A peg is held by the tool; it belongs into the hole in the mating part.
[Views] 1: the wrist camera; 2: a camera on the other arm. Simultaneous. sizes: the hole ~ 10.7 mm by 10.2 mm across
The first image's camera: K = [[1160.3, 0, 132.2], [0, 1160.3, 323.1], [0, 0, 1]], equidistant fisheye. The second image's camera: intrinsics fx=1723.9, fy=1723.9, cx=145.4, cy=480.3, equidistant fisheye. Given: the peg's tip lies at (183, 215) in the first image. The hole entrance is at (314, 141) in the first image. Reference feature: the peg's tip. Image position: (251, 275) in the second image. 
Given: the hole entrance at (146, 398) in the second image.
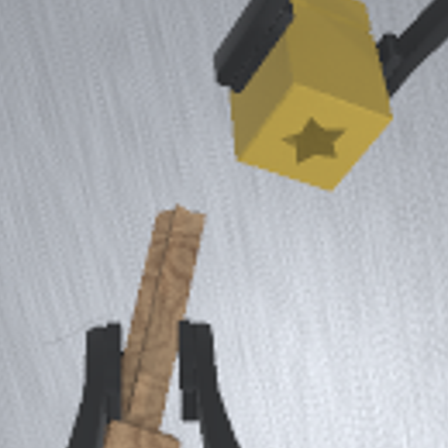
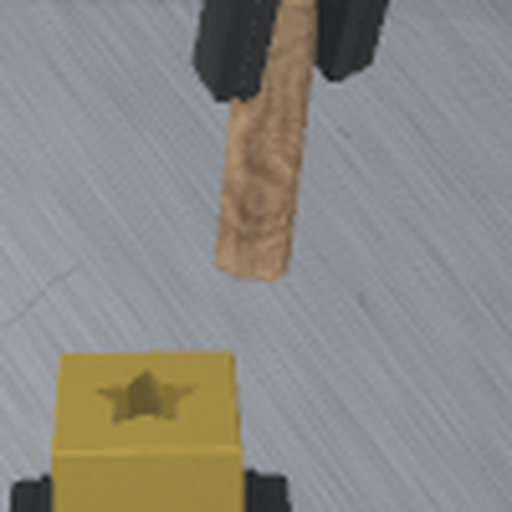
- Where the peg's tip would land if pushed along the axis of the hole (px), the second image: (251, 284)

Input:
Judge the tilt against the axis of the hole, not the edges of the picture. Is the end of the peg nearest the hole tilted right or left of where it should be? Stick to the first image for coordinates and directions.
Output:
right

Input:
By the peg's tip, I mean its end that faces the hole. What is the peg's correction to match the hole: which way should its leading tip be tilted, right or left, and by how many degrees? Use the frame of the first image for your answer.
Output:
Left, 14 degrees
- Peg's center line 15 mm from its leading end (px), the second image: (267, 142)
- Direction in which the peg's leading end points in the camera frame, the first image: [0.21, -0.89, 0.40]
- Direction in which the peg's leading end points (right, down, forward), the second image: [-0.10, 0.94, 0.33]

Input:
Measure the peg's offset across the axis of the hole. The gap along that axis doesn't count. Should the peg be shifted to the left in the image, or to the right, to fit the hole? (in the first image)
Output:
It should be shifted to the right.

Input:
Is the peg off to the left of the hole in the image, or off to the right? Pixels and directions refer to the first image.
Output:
It's off to the left.
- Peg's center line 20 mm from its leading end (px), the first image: (160, 321)
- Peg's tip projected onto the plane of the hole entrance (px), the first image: (183, 210)

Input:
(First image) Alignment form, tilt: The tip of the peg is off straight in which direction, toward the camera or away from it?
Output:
The tip is off straight by 10° toward the camera.

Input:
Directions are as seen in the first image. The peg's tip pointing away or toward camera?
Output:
toward
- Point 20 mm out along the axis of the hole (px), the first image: (329, 237)

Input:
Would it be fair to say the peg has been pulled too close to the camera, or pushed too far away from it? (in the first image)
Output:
pushed

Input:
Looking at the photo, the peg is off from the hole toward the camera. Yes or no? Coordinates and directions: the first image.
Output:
No
